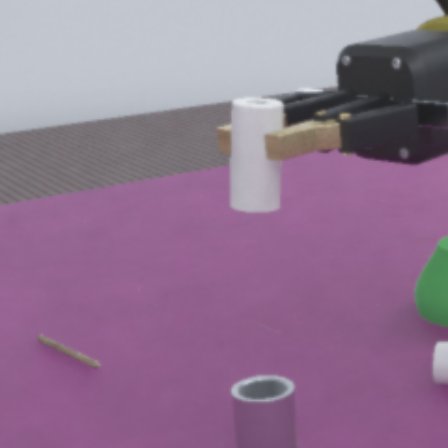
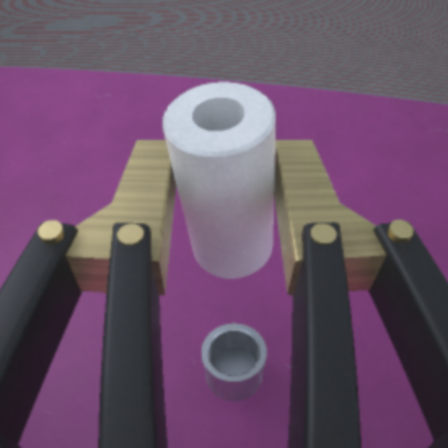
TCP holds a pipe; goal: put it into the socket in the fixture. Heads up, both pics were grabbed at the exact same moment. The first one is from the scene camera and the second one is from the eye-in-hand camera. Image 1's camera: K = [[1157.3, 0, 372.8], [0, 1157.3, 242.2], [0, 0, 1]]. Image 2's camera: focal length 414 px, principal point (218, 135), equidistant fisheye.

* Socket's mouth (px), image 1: (262, 388)
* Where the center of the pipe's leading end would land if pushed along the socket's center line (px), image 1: (266, 386)
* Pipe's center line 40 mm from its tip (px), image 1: (257, 119)
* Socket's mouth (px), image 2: (234, 351)
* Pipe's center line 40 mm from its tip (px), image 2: (221, 142)
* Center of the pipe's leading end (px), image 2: (232, 243)
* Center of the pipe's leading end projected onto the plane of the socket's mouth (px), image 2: (233, 356)
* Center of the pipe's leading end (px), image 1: (255, 205)
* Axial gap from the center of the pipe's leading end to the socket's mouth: 90.8 mm
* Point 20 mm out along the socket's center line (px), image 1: (260, 349)
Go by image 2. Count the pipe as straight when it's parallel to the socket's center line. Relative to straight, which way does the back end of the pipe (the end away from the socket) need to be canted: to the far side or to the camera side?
Far side
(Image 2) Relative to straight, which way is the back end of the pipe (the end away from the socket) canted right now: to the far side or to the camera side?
Camera side
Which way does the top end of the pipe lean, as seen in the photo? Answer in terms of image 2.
Left
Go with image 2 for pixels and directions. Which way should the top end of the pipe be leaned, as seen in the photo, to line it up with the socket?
Right
